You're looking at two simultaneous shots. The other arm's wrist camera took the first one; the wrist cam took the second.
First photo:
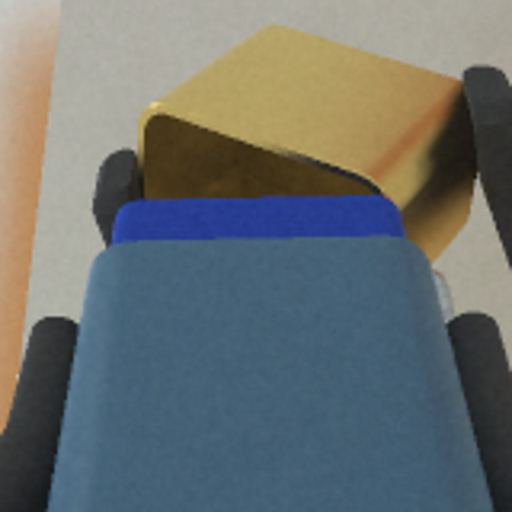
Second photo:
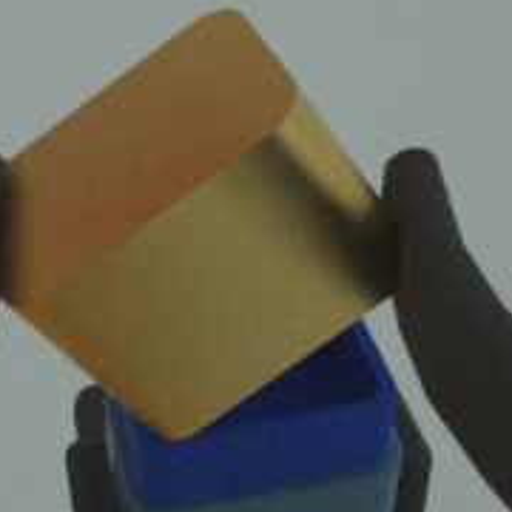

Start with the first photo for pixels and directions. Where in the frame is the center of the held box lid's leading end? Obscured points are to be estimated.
[255, 224]
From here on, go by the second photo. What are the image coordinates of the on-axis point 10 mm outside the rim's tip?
[253, 307]
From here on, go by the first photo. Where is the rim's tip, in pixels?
[258, 275]
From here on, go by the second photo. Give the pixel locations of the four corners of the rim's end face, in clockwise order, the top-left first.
[110, 322], [344, 283], [405, 402], [141, 450]
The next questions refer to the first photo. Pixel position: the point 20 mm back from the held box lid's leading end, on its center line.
[325, 160]
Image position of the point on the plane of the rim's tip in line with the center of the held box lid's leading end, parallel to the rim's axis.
[257, 277]
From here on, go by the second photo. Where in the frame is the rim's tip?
[251, 360]
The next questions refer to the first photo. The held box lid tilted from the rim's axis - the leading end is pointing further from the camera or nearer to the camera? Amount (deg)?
0 degrees
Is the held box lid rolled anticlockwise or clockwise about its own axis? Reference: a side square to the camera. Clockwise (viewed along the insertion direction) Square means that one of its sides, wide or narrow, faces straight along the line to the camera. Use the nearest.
clockwise
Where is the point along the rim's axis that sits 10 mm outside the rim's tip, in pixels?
[256, 233]
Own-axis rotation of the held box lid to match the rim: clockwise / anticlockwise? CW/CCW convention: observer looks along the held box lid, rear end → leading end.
clockwise
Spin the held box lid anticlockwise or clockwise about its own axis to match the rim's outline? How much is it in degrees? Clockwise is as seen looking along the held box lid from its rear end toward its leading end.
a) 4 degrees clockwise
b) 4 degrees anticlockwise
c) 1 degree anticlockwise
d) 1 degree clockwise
a
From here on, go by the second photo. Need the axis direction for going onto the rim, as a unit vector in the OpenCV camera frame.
[0.02, 0.83, 0.56]
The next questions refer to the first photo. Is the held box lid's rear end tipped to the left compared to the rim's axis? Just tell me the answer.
no
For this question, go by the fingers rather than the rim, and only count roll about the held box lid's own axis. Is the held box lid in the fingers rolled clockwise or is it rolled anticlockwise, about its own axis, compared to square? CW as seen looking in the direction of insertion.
anticlockwise
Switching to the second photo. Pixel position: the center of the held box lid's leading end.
[256, 293]
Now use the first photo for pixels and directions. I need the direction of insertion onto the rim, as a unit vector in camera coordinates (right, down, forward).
[0.02, 0.54, -0.84]
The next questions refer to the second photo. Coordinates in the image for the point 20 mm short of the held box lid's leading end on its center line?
[173, 201]
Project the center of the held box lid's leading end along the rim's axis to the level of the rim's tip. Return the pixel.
[253, 362]
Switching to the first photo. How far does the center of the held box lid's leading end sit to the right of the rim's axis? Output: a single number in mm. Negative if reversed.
-0.2
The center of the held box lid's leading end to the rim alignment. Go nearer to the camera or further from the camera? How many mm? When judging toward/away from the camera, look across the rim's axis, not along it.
0.4 mm nearer
